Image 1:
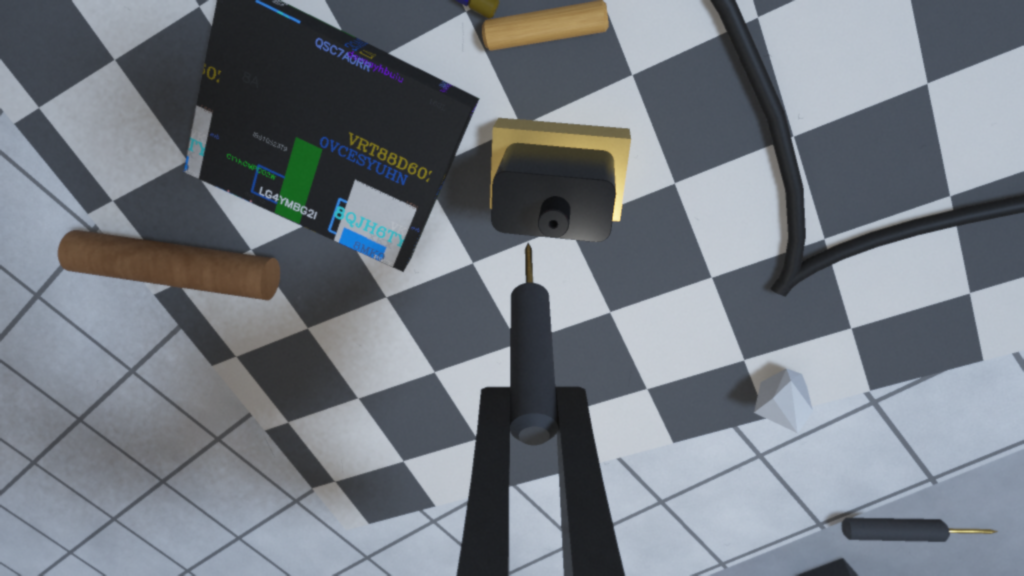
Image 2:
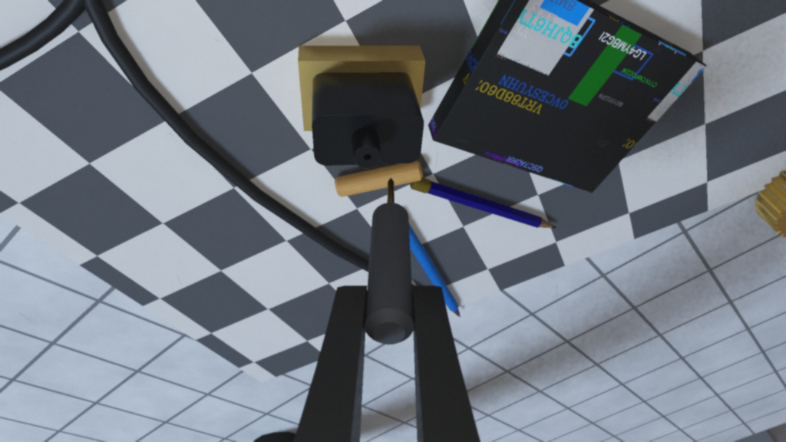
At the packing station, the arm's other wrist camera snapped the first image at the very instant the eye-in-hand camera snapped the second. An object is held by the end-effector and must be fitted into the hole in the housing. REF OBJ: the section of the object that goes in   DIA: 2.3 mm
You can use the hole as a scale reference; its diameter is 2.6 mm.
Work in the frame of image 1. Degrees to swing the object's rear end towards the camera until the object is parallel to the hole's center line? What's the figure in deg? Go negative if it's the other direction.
9.9
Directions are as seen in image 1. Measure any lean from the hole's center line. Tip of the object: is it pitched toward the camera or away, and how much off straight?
Toward, 9.9°
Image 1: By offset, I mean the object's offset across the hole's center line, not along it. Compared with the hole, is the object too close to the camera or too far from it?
Too far
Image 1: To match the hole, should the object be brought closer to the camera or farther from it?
Closer
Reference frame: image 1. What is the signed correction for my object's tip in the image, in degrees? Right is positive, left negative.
8.3°
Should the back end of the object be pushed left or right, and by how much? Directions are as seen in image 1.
Left, 8.3°
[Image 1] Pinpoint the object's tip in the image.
(528, 242)
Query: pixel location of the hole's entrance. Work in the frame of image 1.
(553, 224)
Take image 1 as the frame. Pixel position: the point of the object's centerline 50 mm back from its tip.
(531, 362)
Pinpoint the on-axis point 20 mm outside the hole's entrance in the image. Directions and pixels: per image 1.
(549, 251)
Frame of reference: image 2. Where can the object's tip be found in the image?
(390, 178)
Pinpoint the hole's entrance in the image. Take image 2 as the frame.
(367, 157)
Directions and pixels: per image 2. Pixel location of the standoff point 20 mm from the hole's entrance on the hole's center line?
(372, 193)
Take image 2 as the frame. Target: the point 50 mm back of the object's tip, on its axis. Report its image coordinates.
(389, 269)
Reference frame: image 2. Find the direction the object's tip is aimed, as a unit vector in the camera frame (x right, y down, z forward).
[0.00, -0.53, 0.85]
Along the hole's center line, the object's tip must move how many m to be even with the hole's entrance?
0.0135 m
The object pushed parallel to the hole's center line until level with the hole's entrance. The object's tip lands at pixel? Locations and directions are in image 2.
(386, 154)
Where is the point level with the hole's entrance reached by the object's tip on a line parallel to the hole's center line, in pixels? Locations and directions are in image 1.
(532, 225)
